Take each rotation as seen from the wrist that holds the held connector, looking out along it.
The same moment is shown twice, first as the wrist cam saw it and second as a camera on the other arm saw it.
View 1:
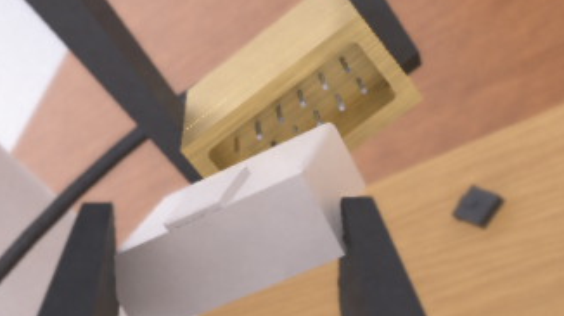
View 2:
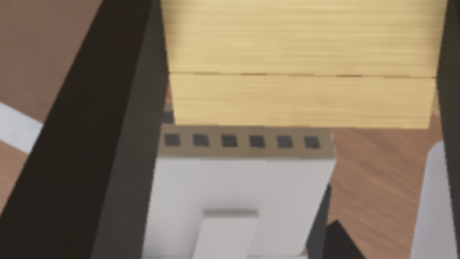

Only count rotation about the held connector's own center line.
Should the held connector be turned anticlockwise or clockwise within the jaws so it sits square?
clockwise
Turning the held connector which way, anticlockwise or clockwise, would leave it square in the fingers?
clockwise
